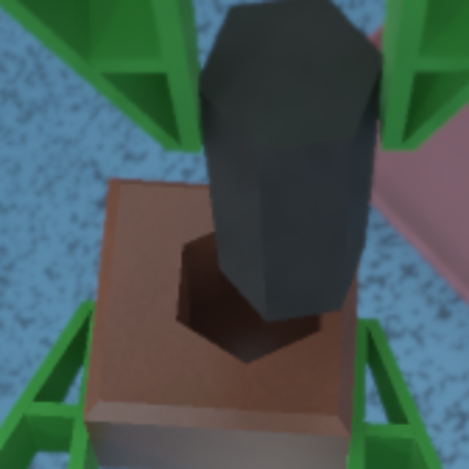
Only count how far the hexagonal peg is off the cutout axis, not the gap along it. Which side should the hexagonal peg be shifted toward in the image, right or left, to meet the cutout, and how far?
Left, 4.5 mm
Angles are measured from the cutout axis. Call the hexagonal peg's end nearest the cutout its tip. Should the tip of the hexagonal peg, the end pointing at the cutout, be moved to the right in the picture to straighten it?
No
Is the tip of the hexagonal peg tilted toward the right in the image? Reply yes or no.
yes
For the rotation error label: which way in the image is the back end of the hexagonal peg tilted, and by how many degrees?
Left, 2°
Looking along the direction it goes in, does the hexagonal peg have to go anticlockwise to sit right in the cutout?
Yes
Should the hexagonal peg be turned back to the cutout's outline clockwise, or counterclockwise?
counterclockwise
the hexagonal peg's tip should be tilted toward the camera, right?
yes
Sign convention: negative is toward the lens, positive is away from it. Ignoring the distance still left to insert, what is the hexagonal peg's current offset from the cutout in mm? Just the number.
1.1
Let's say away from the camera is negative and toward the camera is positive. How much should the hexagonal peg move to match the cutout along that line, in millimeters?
+1.1 mm
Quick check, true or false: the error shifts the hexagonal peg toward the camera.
False
